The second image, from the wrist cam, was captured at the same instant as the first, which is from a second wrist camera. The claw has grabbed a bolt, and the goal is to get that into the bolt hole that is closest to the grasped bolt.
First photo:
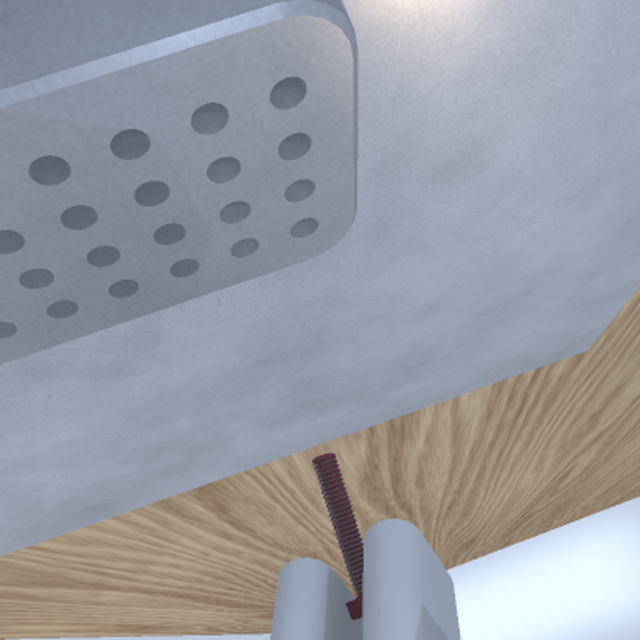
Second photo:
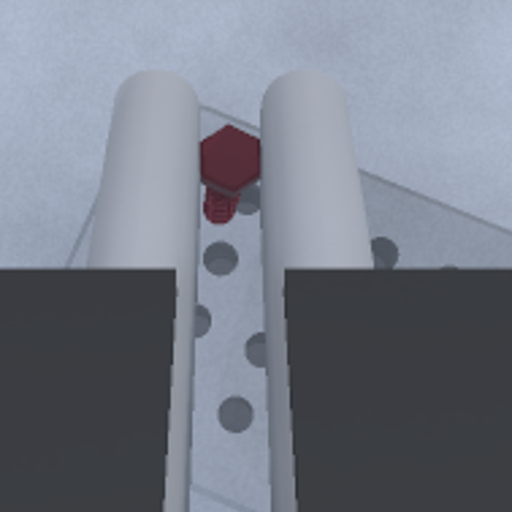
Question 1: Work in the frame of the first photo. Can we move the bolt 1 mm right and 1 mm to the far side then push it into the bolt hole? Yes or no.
No. Swing the bolt's rear end 3 deg right, pivoting on its leading end. Then make that move, and guide it straight in.
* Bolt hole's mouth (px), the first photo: (235, 212)
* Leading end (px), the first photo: (323, 457)
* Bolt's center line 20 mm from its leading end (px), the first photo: (362, 578)
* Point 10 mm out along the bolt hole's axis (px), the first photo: (255, 265)
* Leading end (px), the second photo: (219, 209)
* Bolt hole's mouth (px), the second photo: (220, 258)
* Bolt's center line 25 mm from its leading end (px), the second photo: (230, 158)
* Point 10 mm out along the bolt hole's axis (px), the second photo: (220, 247)
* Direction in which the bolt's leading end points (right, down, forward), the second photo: [-0.06, 0.24, 0.97]
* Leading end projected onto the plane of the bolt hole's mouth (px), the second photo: (221, 268)
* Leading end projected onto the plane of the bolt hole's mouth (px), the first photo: (229, 208)
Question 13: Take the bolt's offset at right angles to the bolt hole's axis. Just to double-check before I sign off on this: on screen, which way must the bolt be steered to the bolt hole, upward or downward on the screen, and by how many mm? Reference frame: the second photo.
Upward, 2 mm
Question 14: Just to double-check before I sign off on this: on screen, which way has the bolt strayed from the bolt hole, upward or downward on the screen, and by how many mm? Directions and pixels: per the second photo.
Downward, 2 mm
